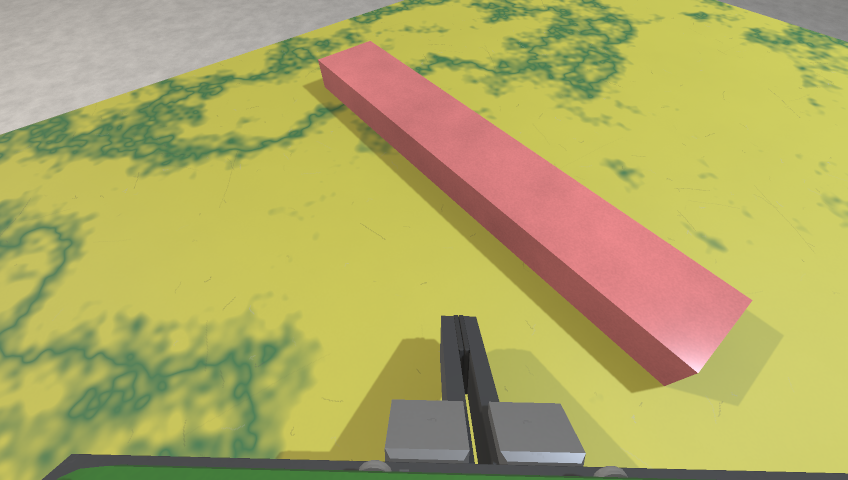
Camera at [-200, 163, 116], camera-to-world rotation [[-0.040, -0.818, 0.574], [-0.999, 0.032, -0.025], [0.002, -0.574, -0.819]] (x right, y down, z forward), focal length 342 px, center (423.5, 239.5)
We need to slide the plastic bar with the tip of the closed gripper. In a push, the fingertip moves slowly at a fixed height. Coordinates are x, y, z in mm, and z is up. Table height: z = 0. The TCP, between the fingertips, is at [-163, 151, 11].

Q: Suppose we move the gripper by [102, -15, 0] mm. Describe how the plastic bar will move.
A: It slides along with almost no turn.
